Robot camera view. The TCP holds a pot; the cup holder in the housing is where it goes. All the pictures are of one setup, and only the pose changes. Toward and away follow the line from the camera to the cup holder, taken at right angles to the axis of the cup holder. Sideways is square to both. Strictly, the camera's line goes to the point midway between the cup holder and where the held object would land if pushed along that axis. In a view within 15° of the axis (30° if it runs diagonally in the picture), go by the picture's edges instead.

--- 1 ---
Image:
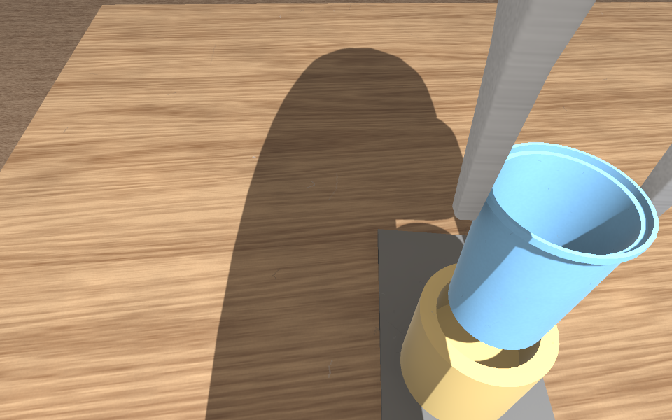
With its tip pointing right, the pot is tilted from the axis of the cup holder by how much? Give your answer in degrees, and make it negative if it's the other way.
0.0
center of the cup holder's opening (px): (487, 317)

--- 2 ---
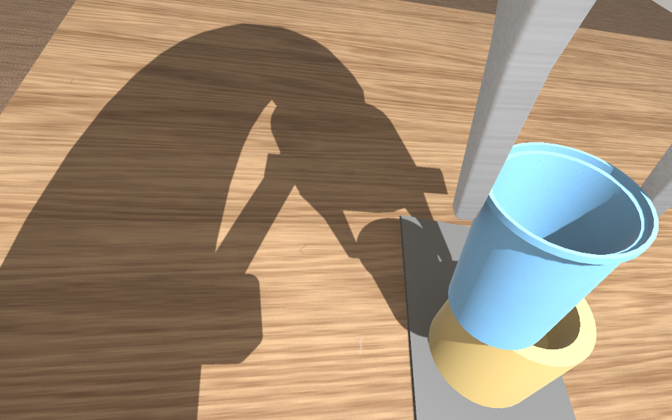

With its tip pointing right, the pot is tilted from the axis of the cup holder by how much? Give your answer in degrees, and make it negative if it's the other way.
5.6
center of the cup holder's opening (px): (531, 302)

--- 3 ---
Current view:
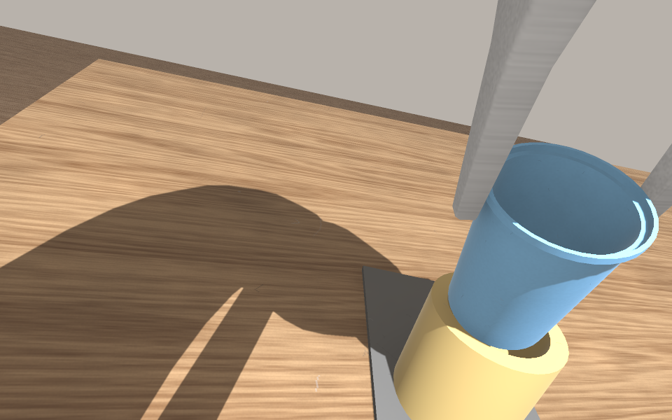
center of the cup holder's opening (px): (497, 316)

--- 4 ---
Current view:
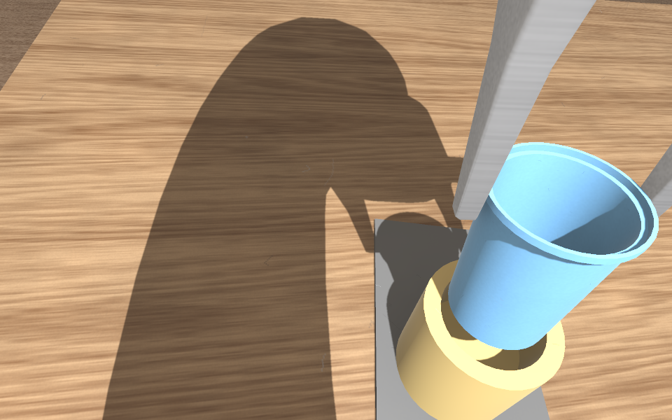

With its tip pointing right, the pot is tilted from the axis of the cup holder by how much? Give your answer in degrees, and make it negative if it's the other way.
4.1
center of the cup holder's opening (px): (493, 316)

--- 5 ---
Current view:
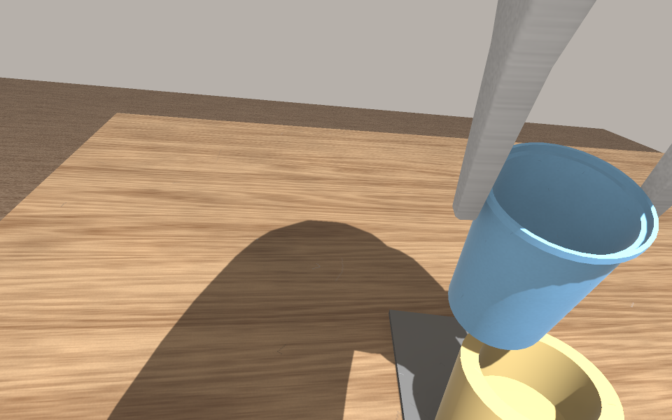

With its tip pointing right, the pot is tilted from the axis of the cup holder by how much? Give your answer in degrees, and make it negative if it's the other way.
-7.7
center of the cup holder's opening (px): (537, 376)

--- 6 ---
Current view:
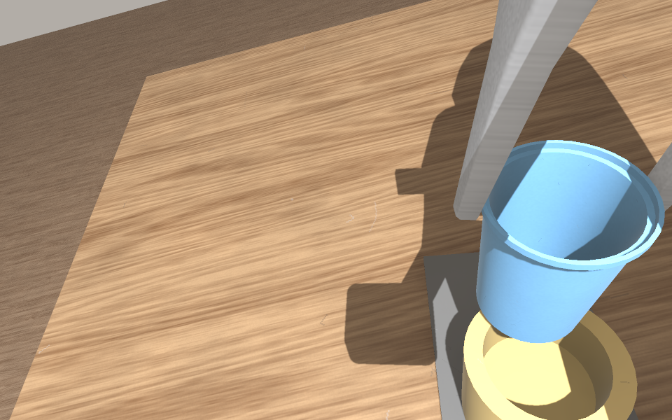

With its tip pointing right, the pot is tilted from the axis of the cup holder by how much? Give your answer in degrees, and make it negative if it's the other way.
-3.7
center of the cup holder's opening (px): (544, 358)

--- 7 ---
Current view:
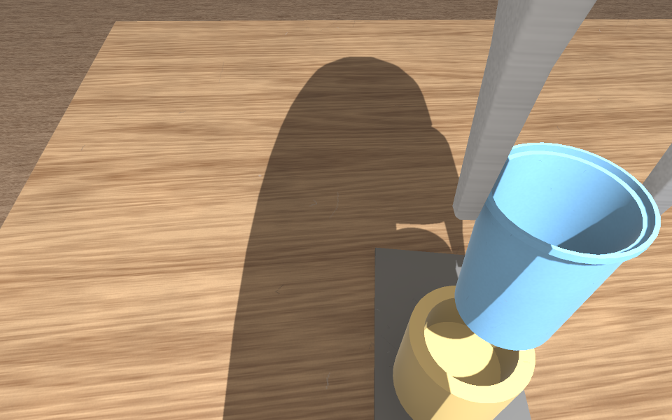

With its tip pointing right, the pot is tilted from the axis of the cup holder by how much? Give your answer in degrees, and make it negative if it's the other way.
2.2
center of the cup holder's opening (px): (471, 338)
